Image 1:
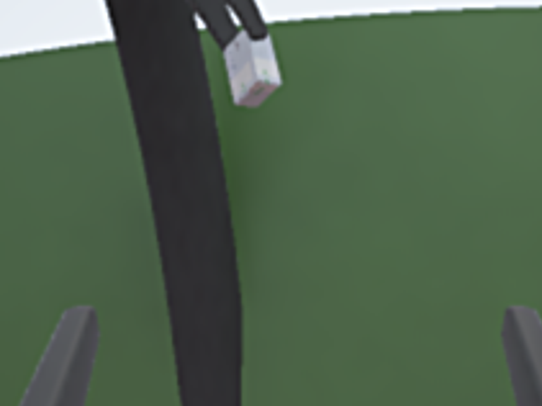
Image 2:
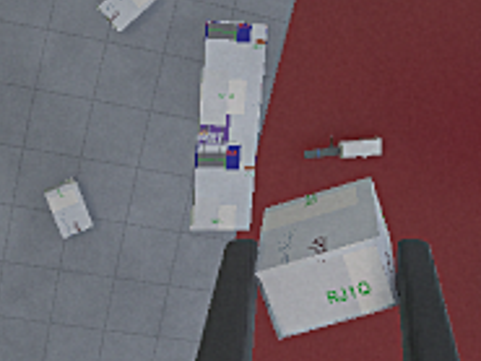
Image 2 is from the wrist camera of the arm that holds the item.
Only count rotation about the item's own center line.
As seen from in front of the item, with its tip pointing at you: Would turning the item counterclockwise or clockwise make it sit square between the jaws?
Counterclockwise

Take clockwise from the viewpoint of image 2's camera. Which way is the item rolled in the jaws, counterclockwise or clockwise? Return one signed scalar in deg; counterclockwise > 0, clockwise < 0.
18
